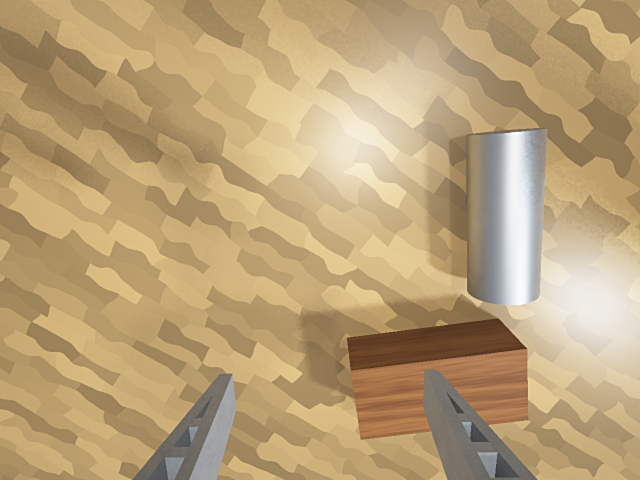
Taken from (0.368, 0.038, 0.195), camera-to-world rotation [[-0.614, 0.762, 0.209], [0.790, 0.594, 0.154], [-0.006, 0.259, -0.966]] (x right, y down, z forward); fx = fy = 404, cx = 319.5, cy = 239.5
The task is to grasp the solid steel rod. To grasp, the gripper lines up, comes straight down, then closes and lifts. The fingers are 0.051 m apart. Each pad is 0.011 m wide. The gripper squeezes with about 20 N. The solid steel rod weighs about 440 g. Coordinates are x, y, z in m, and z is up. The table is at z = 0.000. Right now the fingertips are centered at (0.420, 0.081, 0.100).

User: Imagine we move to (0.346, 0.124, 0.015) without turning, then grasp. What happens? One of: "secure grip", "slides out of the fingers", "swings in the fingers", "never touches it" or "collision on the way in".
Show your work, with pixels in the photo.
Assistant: Open fingertips: (446, 214) and (559, 212)
Their height above the table: 0.015 m
Way in: clear.
The fingers overlap it by 0.017 m from their tips.
Width at the pads: 0.031 m
Once gripped, the pads press on it head-on.
Weight: about 440 g
Center of mass: (503, 215), 0.001 m horizontally from the middle of where it's gripped
The pads can hold that.
Answer: secure grip
